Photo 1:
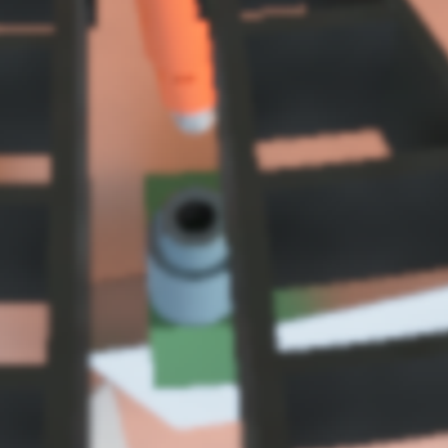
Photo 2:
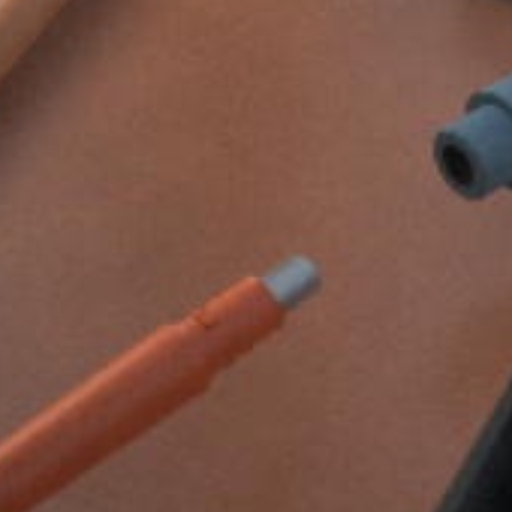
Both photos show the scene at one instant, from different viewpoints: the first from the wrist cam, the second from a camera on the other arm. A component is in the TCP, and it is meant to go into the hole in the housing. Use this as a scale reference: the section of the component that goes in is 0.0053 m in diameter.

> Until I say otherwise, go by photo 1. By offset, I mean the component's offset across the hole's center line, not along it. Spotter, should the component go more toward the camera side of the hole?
Yes

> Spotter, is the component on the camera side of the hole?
No

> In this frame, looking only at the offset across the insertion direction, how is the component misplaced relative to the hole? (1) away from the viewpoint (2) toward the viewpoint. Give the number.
1

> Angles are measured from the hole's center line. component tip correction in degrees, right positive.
-6

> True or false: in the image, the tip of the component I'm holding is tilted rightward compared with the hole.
True
